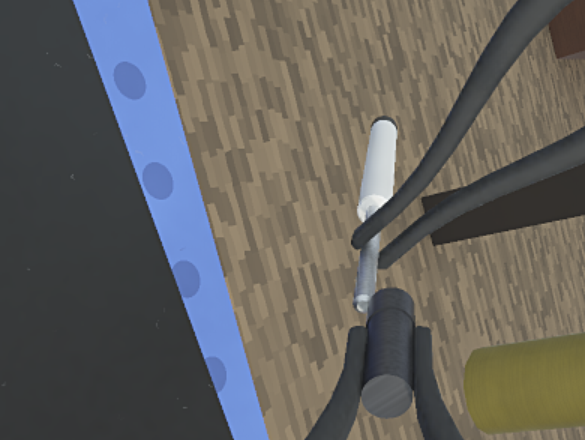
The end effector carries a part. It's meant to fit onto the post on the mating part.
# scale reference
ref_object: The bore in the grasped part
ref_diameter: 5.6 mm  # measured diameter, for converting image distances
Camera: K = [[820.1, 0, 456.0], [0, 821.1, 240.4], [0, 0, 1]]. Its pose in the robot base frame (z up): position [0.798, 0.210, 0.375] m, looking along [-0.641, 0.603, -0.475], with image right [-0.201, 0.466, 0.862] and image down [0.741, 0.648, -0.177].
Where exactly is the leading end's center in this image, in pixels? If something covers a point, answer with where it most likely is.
(391, 307)
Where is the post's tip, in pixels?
(363, 306)
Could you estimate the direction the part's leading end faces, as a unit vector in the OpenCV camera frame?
[-0.05, -0.39, 0.92]
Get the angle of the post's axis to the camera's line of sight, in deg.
28°
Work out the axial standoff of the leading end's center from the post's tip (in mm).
0.1 mm
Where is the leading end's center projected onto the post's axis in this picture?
(363, 306)
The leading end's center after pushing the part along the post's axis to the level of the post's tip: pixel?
(391, 307)
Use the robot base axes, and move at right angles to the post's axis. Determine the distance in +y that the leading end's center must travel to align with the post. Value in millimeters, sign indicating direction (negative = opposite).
-3.8
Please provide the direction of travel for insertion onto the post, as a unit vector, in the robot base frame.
[-0.87, 0.28, -0.41]
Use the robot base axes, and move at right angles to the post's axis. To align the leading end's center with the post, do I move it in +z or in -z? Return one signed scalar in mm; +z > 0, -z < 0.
-5.6
